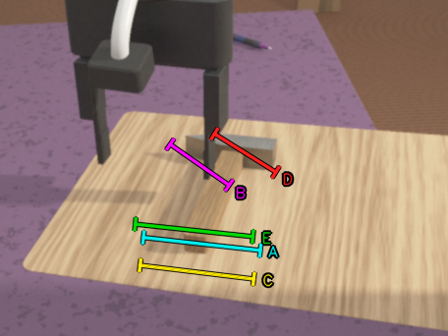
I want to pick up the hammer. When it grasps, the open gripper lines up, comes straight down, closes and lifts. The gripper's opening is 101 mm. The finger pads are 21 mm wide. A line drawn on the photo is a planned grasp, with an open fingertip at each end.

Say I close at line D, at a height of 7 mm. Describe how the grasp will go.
It's held firmly, and lifts cleanly.
